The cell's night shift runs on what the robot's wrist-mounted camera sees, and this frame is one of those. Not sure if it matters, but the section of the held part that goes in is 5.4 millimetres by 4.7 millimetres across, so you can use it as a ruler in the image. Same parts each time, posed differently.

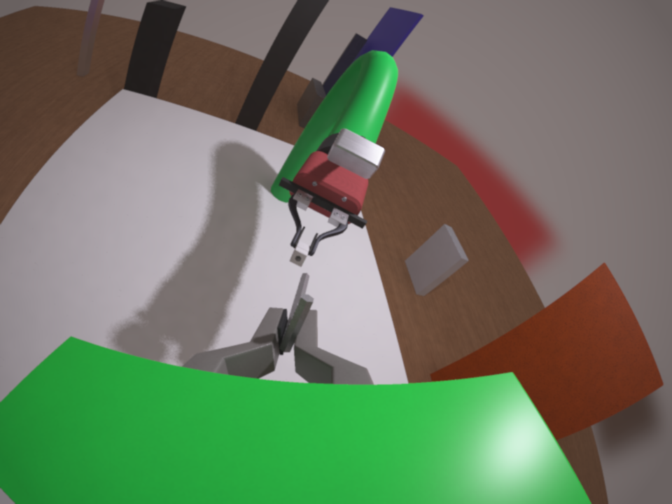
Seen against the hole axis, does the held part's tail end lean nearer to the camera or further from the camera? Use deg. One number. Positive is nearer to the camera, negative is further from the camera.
+2

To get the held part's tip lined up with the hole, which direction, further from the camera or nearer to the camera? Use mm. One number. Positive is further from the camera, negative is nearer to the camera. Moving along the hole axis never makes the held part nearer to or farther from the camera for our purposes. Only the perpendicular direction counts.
+17.5

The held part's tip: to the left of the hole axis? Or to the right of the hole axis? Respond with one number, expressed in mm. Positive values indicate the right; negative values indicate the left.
+8.5

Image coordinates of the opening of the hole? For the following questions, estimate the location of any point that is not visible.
[298, 258]

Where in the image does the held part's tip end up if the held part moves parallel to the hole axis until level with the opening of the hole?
[314, 242]

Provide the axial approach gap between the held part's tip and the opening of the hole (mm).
60.1 mm

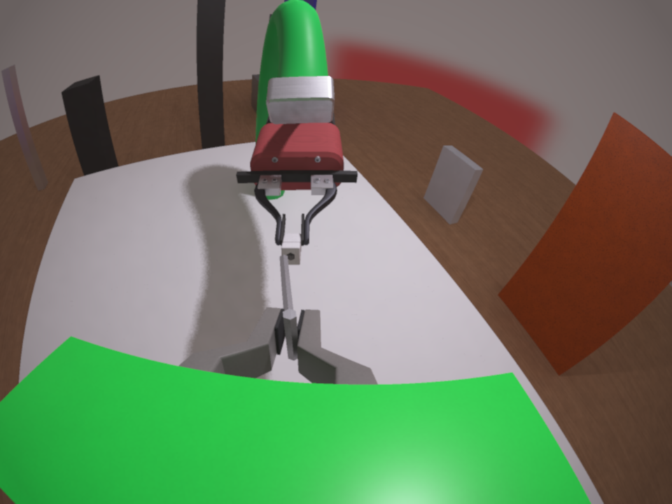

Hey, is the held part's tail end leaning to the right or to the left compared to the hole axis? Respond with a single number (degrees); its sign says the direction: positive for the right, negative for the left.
+9

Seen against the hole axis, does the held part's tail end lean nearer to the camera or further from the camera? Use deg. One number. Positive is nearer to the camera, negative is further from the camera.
-7

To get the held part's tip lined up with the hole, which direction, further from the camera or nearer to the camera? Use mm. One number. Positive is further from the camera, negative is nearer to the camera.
+1.7

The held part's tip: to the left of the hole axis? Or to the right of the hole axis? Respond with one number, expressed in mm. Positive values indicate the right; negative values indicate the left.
-4.1

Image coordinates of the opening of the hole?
[290, 256]

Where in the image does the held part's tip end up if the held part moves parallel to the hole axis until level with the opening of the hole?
[284, 253]

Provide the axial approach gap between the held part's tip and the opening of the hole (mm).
6.4 mm

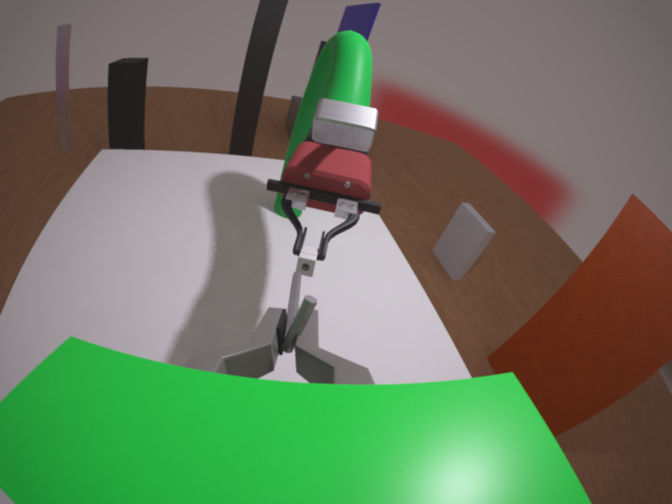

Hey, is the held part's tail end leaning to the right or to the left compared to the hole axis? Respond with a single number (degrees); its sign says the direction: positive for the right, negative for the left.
+5

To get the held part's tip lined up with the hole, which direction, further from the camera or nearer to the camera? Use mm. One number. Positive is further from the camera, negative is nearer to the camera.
-3.0

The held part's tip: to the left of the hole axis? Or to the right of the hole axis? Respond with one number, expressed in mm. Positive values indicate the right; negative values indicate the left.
-3.5

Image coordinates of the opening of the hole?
[305, 267]

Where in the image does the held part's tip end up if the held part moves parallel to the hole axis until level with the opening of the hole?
[298, 269]

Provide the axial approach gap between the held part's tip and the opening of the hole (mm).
7.6 mm
